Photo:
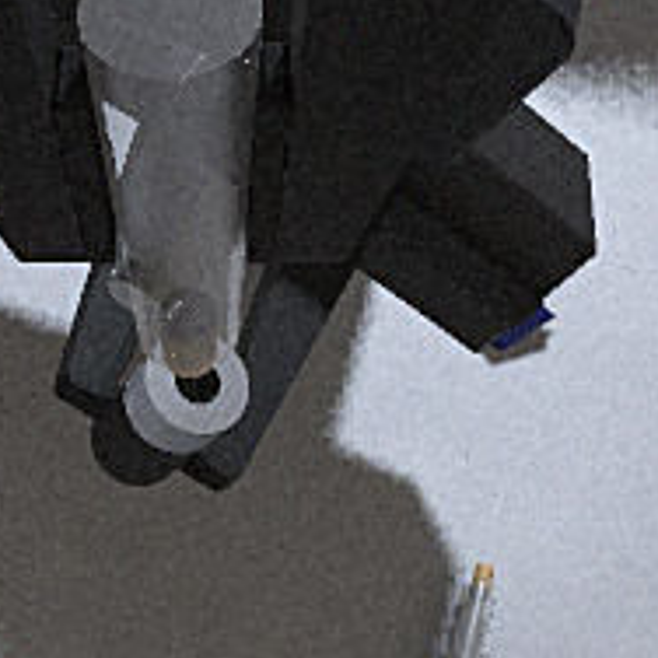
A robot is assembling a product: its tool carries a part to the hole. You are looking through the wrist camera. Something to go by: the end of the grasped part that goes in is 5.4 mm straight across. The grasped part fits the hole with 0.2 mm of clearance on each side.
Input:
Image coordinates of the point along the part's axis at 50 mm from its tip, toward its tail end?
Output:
(171, 36)
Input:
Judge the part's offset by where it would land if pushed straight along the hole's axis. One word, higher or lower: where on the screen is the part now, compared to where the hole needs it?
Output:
lower
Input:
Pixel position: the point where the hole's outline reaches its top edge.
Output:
(198, 358)
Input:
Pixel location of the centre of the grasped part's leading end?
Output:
(189, 353)
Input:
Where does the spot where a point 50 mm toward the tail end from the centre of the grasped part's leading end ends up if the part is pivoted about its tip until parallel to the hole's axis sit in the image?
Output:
(480, 66)
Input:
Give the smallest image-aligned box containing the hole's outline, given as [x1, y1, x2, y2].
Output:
[174, 358, 220, 404]
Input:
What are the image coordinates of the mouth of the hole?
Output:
(197, 381)
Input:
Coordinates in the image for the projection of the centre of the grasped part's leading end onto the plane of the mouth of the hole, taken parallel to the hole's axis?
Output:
(137, 408)
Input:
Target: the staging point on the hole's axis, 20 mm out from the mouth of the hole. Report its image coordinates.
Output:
(268, 313)
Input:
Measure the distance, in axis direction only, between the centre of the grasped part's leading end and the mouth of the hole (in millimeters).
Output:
17 mm
